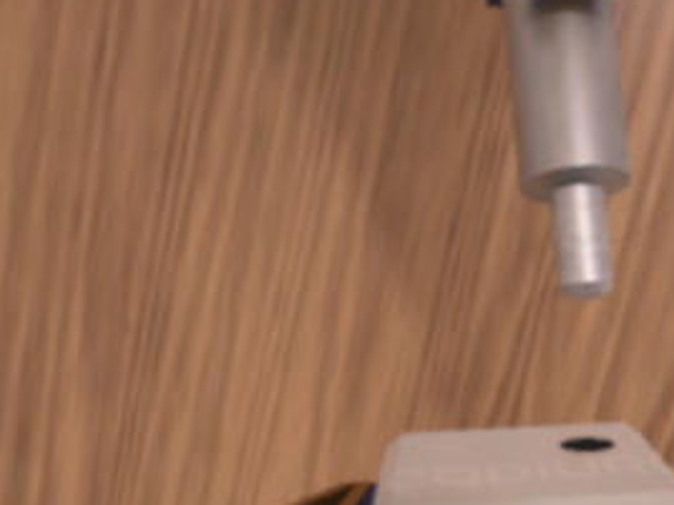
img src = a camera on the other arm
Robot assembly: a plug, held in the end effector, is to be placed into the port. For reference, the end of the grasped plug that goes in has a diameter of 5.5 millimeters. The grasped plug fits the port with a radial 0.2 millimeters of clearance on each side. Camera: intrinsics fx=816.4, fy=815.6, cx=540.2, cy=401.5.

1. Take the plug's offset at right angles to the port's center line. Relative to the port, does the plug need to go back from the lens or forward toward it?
Back from the lens, 3.3 mm.
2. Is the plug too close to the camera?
Yes.
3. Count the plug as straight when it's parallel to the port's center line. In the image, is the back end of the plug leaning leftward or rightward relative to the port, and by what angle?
Leftward, 5°
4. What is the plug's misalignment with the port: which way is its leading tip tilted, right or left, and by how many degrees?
Right, 5 degrees
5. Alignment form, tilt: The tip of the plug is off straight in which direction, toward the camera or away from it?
The tip is off straight by 17° toward the camera.
